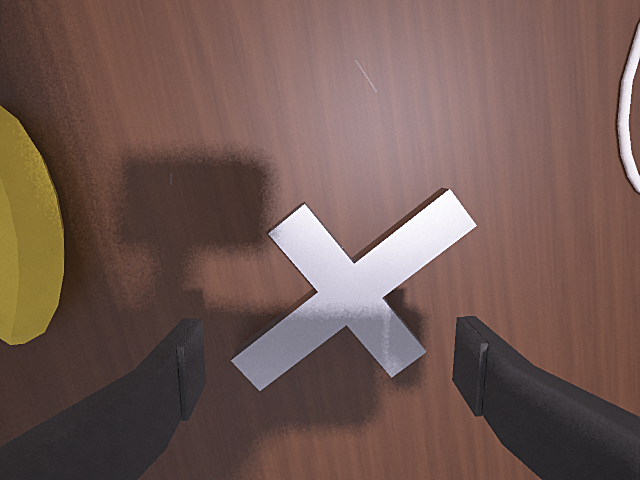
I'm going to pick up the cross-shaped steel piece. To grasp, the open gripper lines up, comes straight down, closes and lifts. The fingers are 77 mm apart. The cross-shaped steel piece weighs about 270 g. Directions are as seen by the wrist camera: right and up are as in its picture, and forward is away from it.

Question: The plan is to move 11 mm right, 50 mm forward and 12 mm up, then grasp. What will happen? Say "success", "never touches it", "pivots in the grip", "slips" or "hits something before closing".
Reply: success

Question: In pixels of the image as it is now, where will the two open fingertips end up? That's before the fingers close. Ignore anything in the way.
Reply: (263, 291) and (441, 290)

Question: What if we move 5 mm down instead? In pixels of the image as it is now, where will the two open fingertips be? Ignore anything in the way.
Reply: (204, 366) and (453, 363)

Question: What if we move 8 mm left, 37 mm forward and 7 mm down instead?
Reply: (209, 344) and (402, 342)
